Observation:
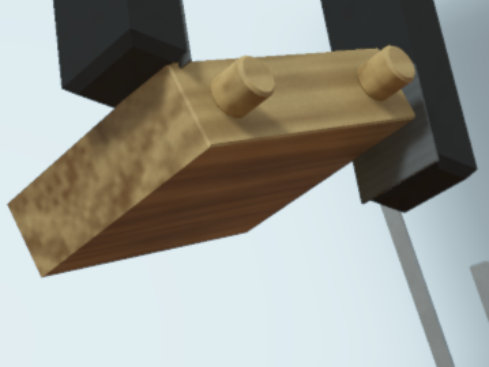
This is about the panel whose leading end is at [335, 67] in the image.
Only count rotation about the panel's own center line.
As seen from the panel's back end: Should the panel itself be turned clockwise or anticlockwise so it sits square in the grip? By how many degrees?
anticlockwise, 23.4°
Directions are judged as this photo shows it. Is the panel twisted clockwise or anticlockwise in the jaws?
anticlockwise
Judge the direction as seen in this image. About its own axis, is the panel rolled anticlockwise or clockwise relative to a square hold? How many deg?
anticlockwise, 23.4°
